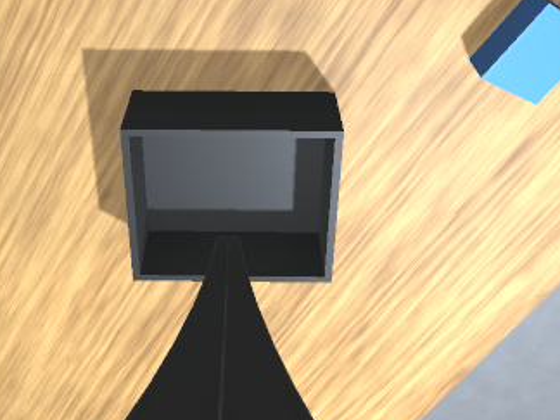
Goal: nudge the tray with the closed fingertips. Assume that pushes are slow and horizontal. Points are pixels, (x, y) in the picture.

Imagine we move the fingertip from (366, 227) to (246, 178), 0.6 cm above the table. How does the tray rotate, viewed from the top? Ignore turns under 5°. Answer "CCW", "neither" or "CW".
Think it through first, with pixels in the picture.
In the picture, it goes mostly left.
The center of mass is at (233, 181). Projected to the push's height, it's at (233, 172).
The push's line passes through the center of mass.
Pushing left, through the center of mass, slides it with almost no turn.
Answer: neither
